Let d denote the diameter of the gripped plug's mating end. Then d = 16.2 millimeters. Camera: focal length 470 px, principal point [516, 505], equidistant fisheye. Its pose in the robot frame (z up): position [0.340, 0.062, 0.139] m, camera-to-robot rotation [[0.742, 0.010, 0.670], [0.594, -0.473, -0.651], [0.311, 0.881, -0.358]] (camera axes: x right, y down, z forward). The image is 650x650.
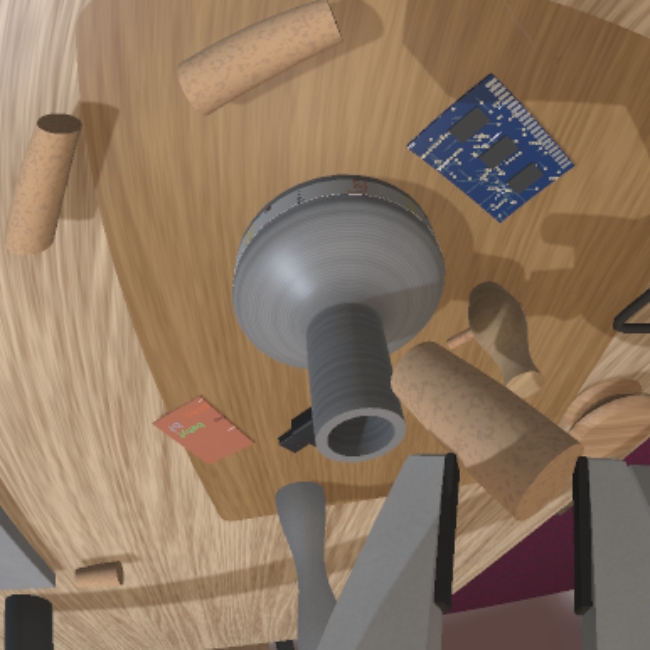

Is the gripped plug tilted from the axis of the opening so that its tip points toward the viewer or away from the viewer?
away
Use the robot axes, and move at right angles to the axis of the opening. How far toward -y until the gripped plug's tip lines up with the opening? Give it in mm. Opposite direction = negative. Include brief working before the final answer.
Move to the right ≈ -15.4 mm, along [0.85, 0.53, 0.00]
Move away from the viewer ≈ 23.7 mm, along [0.53, -0.85, 0.00]
y: -15.4 × 0.53 + 23.7 × -0.85 = -28.3 mm
So: 28.3
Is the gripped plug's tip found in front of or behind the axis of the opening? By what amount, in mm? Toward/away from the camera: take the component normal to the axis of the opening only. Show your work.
Tip at [417, 369], opening at [361, 437]
Gap along the axis ≈ 3.2 mm
Pushed straight in, it lands at [414, 358]
Its miss has a component of 63.9 px toward the viewer
Scale that way ≈ 2.7 px/mm
Offset = 63.9 / 2.7 = 23.7 mm
So: in front, 23.7 mm
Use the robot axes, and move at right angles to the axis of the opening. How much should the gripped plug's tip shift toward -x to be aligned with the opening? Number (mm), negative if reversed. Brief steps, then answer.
Move to the right ≈ -15.4 mm, along [0.85, 0.53, 0.00]
Move away from the viewer ≈ 23.7 mm, along [0.53, -0.85, 0.00]
x: -15.4 × 0.85 + 23.7 × 0.53 = -0.5 mm
So: 0.5
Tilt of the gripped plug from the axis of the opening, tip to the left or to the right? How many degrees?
left, 27°
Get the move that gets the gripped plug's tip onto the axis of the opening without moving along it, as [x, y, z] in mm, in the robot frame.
[-0.4, -28.3, 0.0]
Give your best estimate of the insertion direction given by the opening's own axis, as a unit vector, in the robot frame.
[0.00, 0.00, -1.00]
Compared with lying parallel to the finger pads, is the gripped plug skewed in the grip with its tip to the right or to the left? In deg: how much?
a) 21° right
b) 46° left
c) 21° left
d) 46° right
b
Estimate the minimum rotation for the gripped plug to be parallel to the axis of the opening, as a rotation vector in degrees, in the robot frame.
[18, -20, 0]
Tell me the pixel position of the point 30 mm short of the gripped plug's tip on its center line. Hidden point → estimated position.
[524, 460]
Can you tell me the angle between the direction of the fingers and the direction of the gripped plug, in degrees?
46°
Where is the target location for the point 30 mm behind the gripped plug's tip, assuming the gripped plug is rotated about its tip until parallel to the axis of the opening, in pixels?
[454, 500]
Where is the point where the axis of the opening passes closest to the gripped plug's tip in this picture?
[363, 447]
